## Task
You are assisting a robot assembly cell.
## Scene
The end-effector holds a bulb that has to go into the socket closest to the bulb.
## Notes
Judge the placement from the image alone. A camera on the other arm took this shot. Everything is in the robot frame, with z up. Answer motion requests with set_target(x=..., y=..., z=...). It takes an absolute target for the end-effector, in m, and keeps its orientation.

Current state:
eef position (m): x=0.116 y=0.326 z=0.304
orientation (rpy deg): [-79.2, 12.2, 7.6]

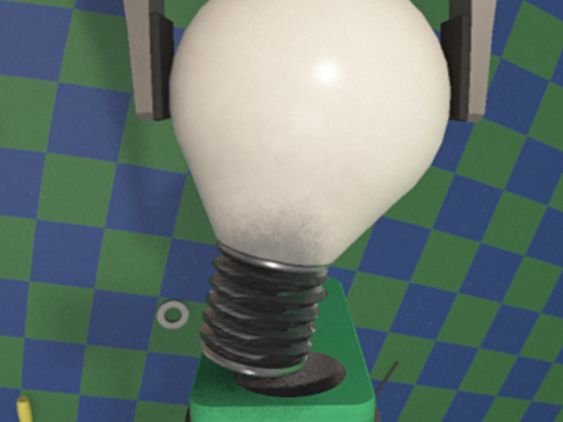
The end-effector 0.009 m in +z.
set_target(x=0.116, y=0.326, z=0.313)
